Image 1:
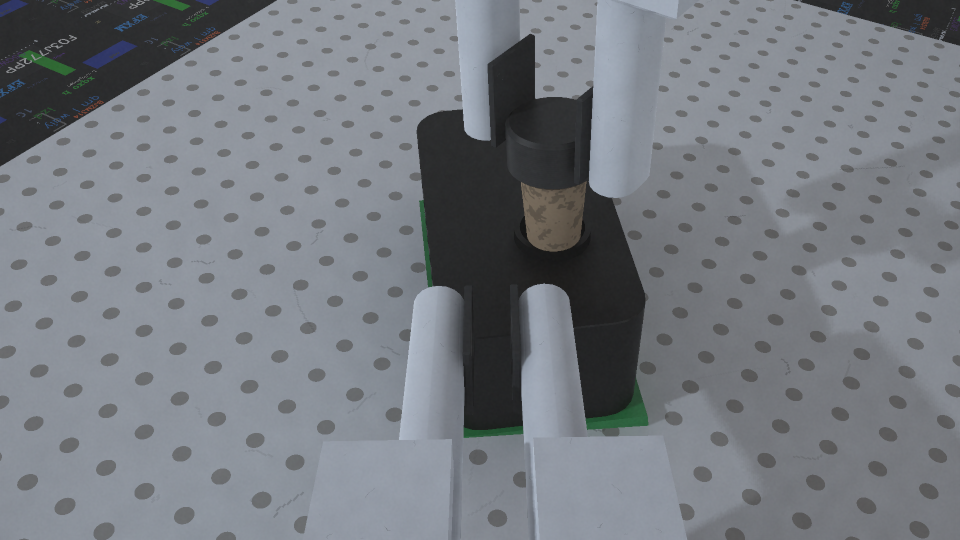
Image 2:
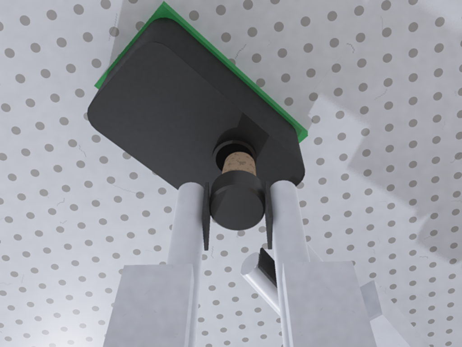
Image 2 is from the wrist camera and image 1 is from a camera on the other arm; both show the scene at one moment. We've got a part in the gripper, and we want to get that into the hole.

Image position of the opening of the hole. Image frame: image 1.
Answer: (552, 226)
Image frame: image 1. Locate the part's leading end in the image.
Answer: (553, 234)
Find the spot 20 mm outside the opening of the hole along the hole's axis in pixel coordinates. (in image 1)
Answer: (553, 166)
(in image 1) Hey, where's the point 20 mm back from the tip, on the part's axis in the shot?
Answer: (553, 172)
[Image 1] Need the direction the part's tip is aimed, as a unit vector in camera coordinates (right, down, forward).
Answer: [0.06, 0.75, 0.66]
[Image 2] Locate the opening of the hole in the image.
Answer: (234, 159)
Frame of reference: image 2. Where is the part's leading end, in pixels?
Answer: (239, 165)
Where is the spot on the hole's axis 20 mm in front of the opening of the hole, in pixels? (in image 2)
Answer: (234, 183)
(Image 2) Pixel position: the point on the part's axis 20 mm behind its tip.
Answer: (238, 188)
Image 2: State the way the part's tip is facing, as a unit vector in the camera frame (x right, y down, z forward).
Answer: [0.05, -0.52, 0.85]
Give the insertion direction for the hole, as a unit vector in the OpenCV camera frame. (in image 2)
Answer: [0.00, -0.54, 0.84]
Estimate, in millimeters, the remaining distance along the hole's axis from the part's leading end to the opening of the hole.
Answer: 0.5 mm
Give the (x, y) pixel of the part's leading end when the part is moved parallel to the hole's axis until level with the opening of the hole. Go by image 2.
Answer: (239, 164)
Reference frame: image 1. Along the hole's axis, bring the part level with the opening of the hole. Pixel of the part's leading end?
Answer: (553, 235)
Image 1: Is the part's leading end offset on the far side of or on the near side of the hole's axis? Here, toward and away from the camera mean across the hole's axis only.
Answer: Near side
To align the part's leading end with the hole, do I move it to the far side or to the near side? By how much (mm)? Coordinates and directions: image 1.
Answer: Far side, 3.6 mm
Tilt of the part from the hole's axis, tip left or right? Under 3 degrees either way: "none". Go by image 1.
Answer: none
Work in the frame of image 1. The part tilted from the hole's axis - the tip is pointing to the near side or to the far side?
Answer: Near side
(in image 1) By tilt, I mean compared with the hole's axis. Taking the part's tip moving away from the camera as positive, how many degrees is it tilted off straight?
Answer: -2°
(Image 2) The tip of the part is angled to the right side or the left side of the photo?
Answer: It is angled to the right side.
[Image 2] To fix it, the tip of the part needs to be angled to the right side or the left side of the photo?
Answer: It needs to be angled to the left side.
